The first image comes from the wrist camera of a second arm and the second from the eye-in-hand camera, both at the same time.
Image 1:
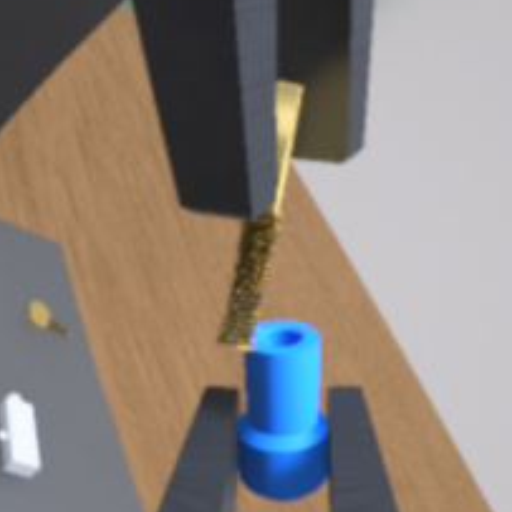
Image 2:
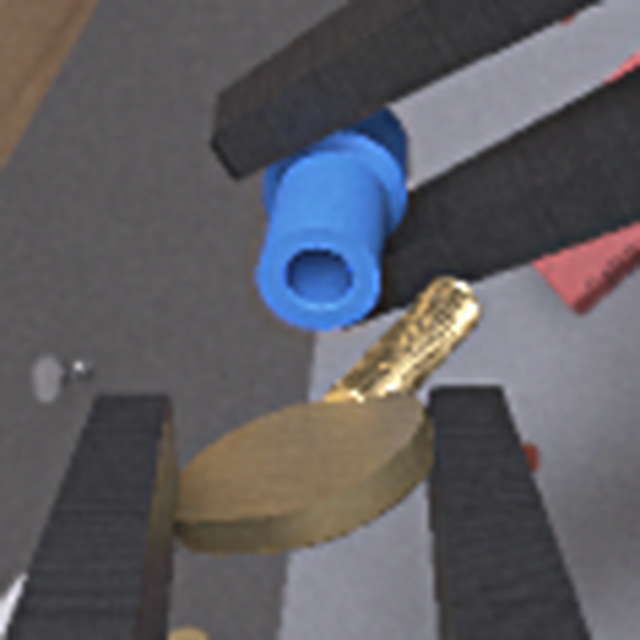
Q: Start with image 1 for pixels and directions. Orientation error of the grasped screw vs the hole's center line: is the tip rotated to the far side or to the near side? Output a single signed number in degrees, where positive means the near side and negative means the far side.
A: 22

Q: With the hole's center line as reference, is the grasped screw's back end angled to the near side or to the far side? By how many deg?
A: far side, 22 deg

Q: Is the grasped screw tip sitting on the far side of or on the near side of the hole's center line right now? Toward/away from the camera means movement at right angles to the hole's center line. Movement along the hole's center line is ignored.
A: near side

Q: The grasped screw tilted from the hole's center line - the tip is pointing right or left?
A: left

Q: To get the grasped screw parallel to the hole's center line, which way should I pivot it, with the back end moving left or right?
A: left

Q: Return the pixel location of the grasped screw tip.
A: (235, 346)

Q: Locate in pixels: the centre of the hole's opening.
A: (280, 336)

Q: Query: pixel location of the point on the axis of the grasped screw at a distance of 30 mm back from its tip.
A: (286, 103)

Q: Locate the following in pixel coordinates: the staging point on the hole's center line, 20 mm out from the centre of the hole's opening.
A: (278, 190)

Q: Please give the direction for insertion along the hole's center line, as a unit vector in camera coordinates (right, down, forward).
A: [0.01, 0.91, 0.42]

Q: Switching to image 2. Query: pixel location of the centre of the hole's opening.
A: (318, 279)

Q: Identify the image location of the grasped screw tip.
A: (454, 304)

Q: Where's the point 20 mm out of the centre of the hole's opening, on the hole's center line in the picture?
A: (291, 432)

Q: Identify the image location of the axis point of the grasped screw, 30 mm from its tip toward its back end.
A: (246, 527)

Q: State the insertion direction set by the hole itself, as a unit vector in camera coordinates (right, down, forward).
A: [0.09, -0.55, 0.83]

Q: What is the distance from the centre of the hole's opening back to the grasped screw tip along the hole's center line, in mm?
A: 3.6 mm

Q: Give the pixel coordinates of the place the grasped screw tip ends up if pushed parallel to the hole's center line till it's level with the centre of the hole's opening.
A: (455, 279)

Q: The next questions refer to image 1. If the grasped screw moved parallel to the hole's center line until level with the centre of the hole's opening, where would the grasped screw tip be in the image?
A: (236, 373)
